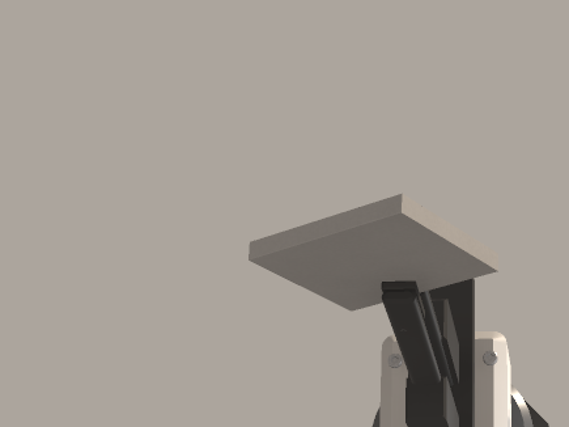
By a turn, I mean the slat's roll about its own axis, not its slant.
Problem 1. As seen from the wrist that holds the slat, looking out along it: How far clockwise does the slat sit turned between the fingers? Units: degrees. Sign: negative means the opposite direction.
0
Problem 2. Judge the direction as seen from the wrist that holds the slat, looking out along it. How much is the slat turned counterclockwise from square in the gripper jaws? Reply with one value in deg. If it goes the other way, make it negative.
0
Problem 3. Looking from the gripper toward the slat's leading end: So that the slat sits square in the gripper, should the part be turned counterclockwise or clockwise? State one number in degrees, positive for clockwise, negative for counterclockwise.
0
